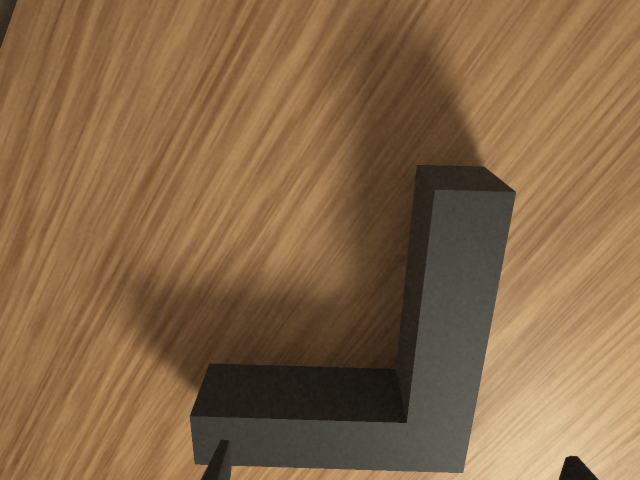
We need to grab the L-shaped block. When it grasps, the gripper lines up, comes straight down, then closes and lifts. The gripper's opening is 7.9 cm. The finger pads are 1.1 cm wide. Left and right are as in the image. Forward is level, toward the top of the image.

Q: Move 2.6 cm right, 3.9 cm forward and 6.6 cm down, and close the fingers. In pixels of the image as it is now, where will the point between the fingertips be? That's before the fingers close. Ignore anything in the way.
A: (456, 216)

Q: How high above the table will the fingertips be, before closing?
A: 2.1 cm

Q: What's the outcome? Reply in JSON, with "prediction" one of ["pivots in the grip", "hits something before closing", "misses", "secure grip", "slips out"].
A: {"prediction": "secure grip"}
